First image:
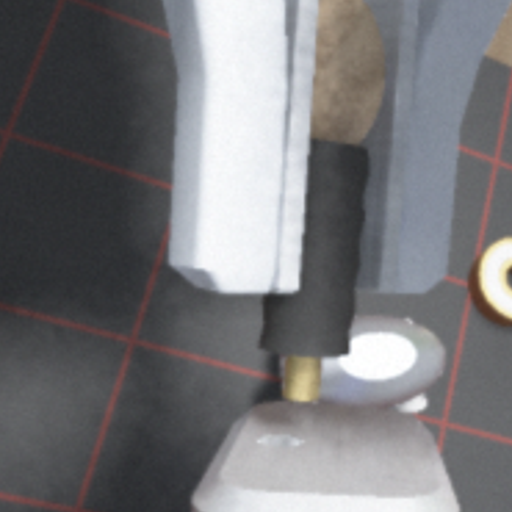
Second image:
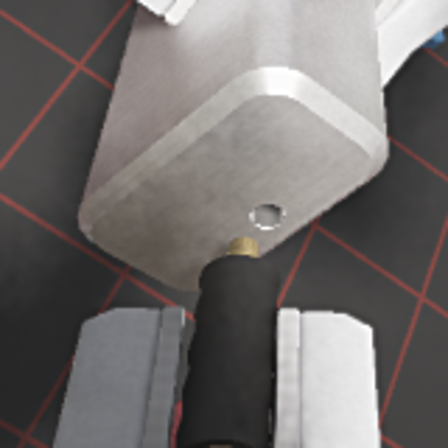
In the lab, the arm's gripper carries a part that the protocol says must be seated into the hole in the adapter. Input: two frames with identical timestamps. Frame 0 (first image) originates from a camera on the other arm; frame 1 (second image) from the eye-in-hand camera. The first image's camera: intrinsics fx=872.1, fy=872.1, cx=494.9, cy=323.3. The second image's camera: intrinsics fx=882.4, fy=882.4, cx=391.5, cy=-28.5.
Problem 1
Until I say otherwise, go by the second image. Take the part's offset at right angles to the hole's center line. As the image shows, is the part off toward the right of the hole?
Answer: No
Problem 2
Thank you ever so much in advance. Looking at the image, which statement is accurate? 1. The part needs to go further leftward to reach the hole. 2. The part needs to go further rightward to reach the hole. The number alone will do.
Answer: 2
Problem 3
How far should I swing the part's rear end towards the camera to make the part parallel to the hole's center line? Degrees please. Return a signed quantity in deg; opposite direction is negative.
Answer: 0
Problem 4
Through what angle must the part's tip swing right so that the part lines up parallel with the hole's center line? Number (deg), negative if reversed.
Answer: -1
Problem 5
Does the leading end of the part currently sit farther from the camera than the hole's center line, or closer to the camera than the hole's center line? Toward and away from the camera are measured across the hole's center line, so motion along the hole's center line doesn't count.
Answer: farther
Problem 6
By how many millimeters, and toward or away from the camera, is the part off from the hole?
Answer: 0.7 mm away from the camera.
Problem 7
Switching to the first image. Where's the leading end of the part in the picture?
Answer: [300, 397]
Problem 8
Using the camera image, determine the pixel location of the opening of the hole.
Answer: [280, 440]
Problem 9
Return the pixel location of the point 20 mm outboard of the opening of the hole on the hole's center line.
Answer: [296, 235]
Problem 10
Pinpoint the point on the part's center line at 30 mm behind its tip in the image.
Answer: [329, 92]
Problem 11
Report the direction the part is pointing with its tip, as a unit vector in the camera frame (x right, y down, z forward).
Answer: [-0.11, 0.99, 0.10]
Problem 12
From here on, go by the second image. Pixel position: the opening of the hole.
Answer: [267, 216]
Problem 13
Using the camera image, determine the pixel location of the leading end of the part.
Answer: [243, 246]
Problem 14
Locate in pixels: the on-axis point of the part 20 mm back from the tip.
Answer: [226, 411]
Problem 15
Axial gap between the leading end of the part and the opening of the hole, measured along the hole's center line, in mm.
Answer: 4.0 mm
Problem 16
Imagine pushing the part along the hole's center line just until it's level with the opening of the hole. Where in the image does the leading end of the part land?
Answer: [246, 219]
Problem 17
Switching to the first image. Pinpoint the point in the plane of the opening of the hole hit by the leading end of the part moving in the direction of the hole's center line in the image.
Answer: [297, 436]
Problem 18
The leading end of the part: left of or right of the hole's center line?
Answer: right
